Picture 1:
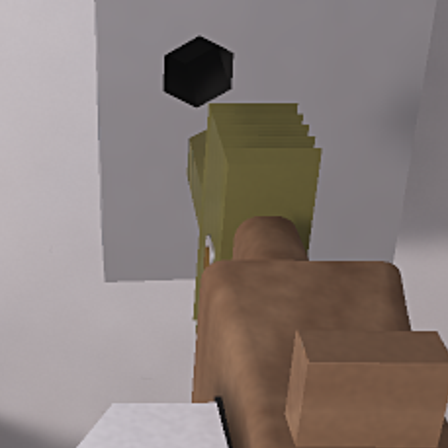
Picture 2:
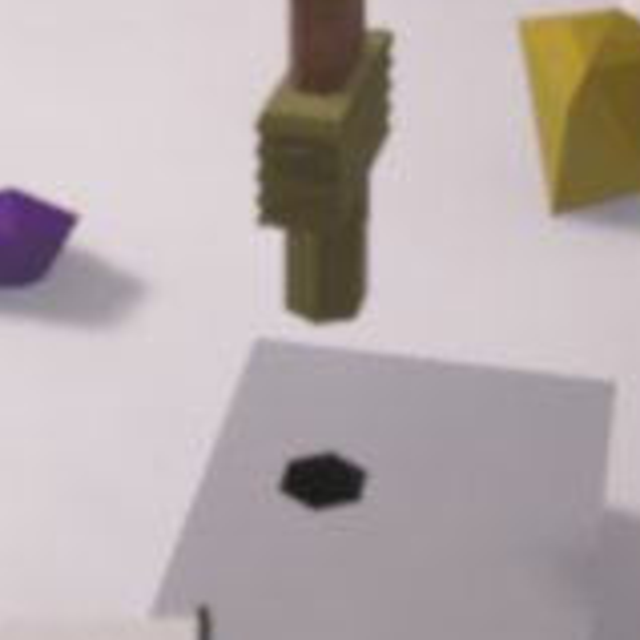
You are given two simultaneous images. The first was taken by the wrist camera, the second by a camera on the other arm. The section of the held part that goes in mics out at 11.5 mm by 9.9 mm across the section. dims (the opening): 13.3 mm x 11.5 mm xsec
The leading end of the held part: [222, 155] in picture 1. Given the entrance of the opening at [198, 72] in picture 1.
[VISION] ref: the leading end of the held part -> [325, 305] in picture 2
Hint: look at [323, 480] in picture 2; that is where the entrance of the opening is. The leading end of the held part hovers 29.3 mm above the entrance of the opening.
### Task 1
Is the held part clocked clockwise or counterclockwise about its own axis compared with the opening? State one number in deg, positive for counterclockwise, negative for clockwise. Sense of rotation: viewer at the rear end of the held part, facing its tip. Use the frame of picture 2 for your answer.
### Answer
-2
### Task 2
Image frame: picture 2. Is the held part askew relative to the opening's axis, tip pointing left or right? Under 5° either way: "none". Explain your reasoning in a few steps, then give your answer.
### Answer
Tip at [325, 305]
30 mm back along its center line: [327, 93]
If it were straight, that would be at [327, 101]
The difference has a component of 0.5 px right
At about 8.23 px/mm, that's 0.5 / 8.23 = 0.1 mm
Its rear end leans asin(0.1 / 30) = 0° that way
Answer: none
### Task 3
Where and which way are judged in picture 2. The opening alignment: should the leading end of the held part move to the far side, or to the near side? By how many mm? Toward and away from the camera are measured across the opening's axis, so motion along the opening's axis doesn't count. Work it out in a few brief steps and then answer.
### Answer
Picture 2: tip at [325, 305], opening at [323, 480]
Picture 1: tip at [222, 155], opening at [198, 72]
Let g be the gap along the axis, d the offset away from picture 2's camera, and s the offset to the right in picture 2
s ≈ 0.1 mm
In picture 2 it looks 22.7 mm out along the axis: 0.77 g + 0.64 d = 22.7
In picture 1 it looks 12.2 mm out along the axis: 0.43 g - 0.9 d + 0.09 s = 12.2
Solving: g = 29.2 mm, d = 0.4 mm
Answer: Near side, 0.4 mm
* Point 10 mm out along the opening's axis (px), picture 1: [205, 98]
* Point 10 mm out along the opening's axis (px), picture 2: [323, 423]
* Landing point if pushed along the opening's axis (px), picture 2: [324, 479]
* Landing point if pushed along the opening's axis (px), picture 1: [198, 70]
